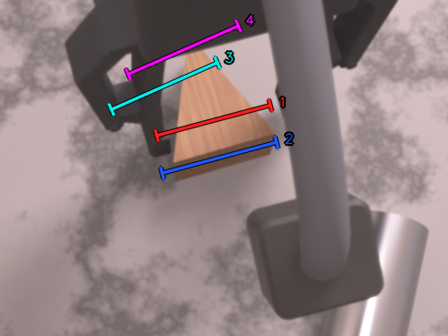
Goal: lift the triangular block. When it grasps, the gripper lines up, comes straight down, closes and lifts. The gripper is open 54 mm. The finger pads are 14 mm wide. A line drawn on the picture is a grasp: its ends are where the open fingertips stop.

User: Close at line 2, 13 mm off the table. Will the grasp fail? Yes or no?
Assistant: No
